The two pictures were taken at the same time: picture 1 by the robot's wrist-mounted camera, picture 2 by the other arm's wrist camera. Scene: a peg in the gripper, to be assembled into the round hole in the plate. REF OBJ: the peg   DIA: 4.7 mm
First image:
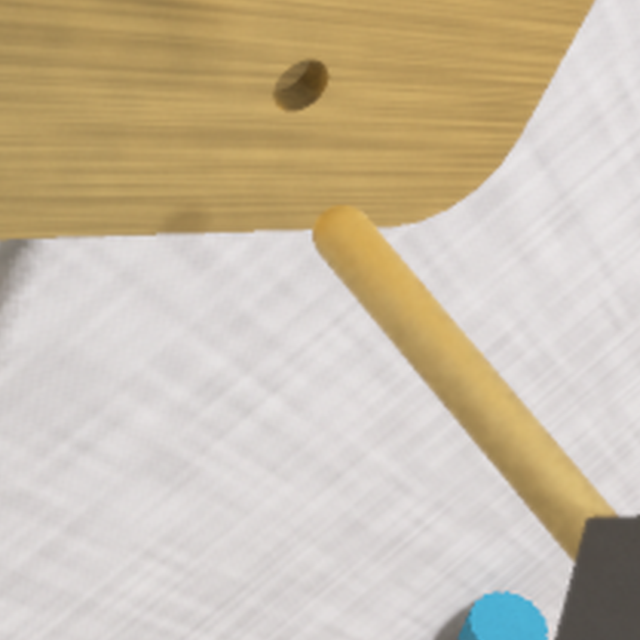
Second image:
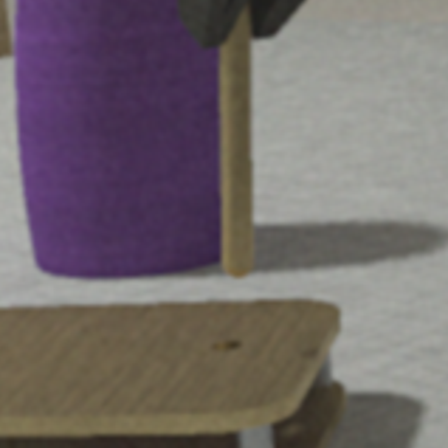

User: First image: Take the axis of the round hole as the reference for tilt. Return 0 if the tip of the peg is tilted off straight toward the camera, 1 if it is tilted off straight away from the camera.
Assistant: 0

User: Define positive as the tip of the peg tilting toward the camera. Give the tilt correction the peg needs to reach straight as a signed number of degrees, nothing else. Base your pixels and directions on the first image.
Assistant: -5.7
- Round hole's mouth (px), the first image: [301, 86]
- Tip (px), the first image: [326, 215]
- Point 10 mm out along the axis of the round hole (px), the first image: [368, 165]
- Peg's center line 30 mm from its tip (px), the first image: [561, 497]
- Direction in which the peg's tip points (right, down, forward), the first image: [-0.63, -0.74, 0.24]
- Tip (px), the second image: [238, 278]
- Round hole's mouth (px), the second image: [227, 345]
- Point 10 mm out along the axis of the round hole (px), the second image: [221, 283]
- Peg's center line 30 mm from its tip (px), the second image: [235, 76]
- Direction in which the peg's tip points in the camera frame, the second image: [0.01, 0.95, 0.32]
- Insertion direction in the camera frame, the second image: [0.08, 0.92, 0.38]
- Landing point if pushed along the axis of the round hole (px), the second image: [245, 351]
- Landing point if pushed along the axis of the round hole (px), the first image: [248, 121]
